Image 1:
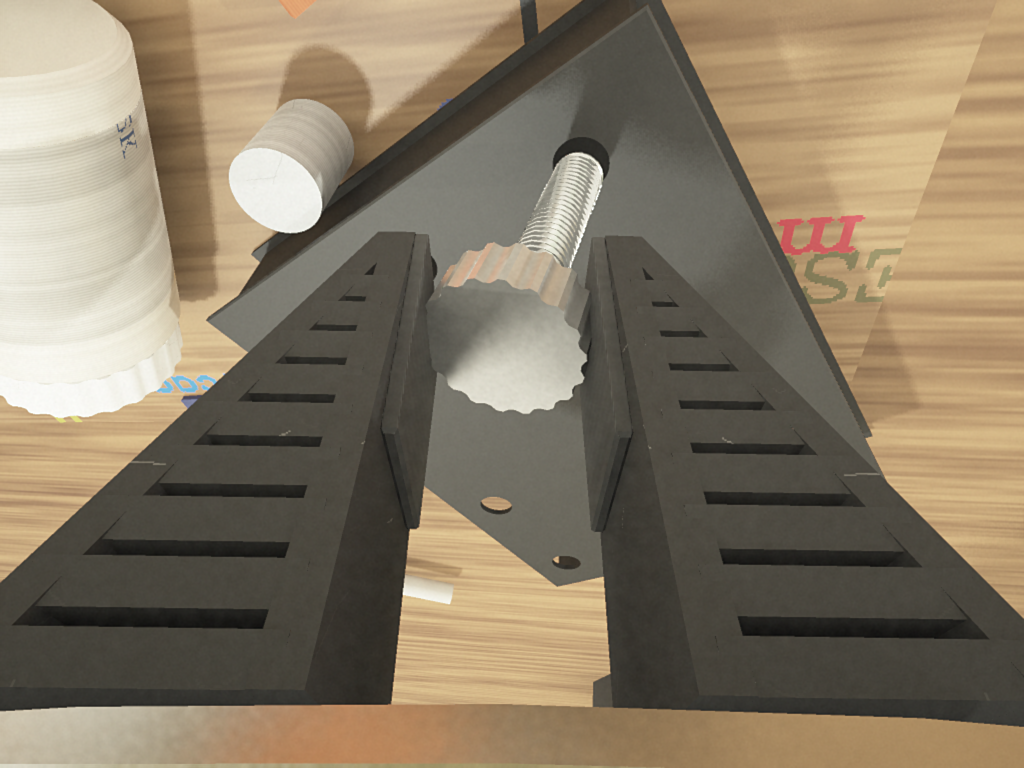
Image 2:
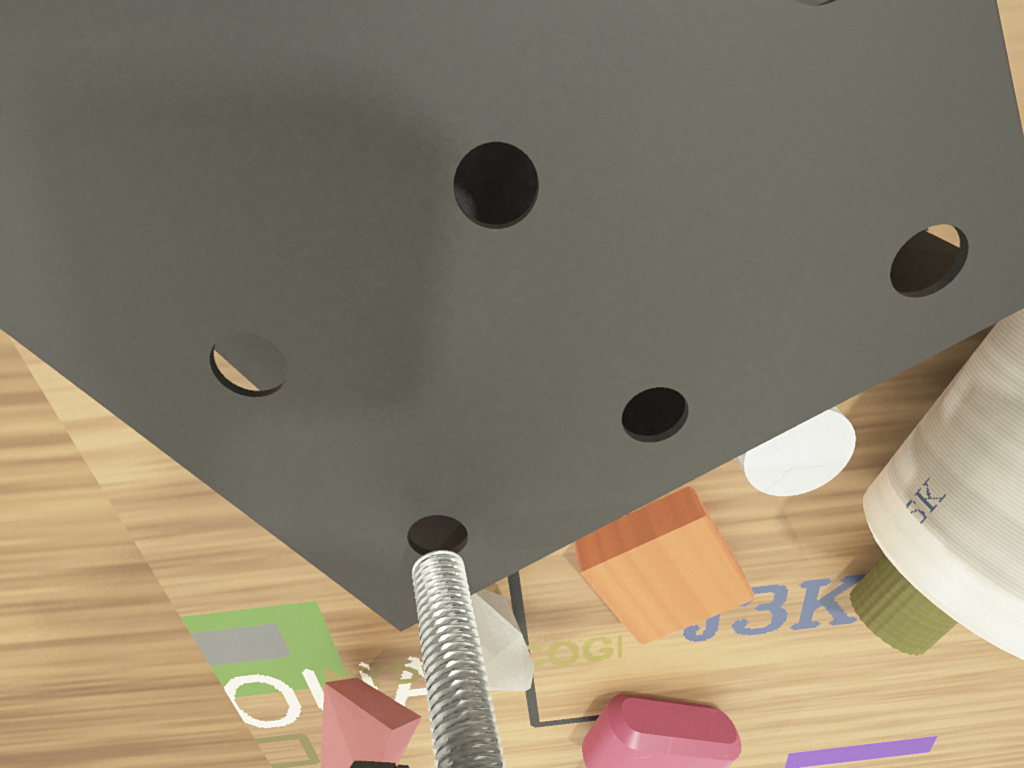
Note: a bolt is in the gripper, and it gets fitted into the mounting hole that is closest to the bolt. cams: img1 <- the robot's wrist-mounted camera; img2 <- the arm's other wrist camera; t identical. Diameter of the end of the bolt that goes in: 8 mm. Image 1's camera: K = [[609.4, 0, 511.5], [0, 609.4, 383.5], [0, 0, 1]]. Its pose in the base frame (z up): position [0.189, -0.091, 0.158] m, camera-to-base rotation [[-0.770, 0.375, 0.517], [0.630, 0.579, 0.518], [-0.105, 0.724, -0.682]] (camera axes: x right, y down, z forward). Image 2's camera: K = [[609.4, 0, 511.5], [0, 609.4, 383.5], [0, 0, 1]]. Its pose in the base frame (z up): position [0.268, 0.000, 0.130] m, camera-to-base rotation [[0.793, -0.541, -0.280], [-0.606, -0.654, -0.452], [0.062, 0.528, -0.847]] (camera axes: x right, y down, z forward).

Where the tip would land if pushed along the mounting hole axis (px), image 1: (580, 160)
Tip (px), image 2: (437, 566)
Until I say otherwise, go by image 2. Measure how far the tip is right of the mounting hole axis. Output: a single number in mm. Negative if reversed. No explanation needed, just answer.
0.2
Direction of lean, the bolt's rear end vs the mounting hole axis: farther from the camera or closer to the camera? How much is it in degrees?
Farther, 2°
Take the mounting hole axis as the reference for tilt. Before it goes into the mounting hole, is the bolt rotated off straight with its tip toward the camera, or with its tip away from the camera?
It's rotated with its tip toward the camera.
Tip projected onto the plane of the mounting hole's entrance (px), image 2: (439, 540)
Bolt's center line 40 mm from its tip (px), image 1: (511, 327)
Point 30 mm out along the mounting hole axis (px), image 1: (574, 272)
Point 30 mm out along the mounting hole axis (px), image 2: (427, 729)
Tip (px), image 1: (579, 175)
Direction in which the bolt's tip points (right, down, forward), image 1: [0.27, -0.67, 0.69]
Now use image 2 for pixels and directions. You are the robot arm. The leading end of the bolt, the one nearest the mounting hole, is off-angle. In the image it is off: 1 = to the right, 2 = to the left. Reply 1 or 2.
2
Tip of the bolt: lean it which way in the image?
Right
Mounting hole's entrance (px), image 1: (580, 164)
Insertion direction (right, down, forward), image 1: [0.11, -0.72, 0.68]
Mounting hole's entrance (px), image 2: (437, 537)
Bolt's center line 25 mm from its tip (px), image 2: (465, 735)
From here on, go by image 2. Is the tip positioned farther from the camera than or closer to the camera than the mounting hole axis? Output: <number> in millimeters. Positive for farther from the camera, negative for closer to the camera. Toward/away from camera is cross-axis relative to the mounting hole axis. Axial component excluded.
0.8
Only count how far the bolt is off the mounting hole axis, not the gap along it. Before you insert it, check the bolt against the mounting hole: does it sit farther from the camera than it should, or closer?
Farther
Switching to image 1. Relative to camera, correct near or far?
Far
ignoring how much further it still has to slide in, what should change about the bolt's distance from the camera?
make it farther
